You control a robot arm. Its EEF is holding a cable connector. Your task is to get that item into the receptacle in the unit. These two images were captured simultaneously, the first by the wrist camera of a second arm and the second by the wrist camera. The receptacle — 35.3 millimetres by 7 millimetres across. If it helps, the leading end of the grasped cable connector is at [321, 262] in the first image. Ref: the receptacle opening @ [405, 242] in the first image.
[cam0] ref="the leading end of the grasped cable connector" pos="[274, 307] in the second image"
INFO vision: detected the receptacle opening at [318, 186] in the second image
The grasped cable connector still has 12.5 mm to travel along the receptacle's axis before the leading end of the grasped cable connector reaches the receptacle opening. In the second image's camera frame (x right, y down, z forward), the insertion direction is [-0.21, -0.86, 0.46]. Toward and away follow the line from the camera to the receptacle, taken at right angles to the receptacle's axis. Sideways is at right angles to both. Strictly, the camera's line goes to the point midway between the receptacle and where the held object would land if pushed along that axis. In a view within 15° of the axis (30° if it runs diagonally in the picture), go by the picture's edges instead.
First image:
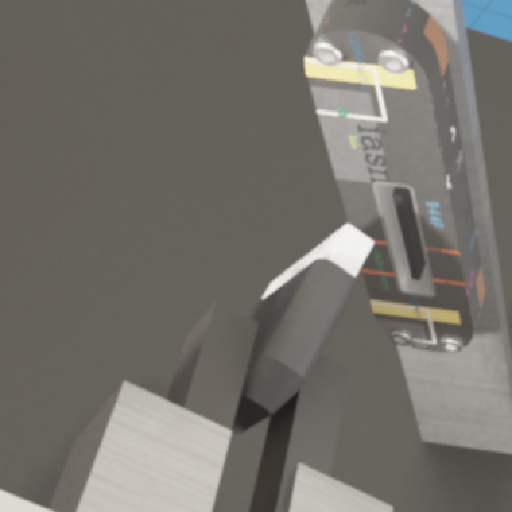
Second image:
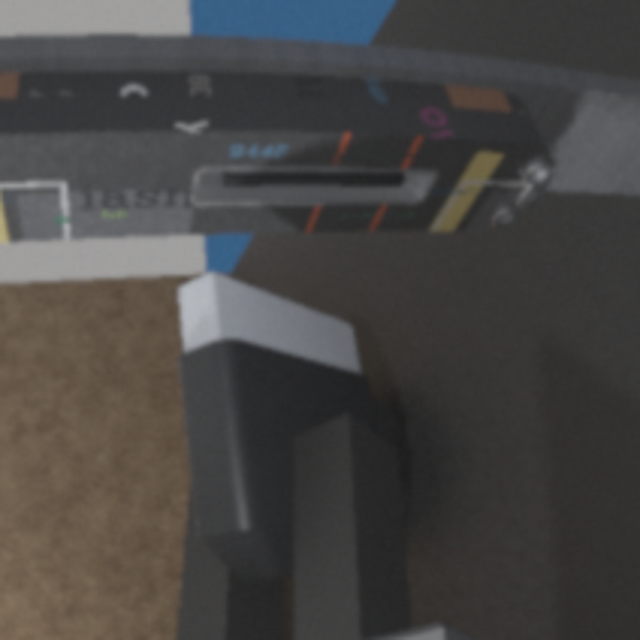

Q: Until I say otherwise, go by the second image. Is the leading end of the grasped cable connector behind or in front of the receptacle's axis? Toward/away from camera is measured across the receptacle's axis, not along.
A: behind
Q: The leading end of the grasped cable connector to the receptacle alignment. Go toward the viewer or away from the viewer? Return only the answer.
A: toward
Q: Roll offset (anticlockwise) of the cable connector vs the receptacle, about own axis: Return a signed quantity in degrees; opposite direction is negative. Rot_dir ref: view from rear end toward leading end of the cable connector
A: -40
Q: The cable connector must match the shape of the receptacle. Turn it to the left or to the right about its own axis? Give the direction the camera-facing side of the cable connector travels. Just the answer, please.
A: left
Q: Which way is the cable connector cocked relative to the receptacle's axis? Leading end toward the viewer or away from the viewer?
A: toward
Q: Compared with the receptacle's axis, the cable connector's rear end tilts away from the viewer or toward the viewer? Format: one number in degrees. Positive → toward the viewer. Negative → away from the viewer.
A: -6
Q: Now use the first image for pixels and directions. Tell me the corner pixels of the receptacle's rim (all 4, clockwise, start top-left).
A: [375, 183], [409, 187], [432, 295], [401, 291]
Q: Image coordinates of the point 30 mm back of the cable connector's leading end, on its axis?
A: [251, 384]
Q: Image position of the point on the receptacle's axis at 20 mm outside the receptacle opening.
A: [378, 319]
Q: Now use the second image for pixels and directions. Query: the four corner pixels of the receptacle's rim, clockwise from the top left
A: [200, 171], [436, 173], [419, 201], [194, 202]
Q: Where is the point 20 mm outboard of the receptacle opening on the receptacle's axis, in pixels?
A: [348, 306]
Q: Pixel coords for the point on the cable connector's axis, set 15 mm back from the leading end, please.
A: [289, 406]
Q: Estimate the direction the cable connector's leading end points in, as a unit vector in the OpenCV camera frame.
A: [-0.16, -0.92, 0.36]
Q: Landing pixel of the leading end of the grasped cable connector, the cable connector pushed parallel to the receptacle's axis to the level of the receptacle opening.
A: [261, 238]
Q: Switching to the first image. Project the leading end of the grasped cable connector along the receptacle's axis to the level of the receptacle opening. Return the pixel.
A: [340, 215]
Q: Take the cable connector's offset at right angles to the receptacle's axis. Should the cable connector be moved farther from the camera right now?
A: Yes
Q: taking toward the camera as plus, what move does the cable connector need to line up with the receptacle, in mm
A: -0.8 mm
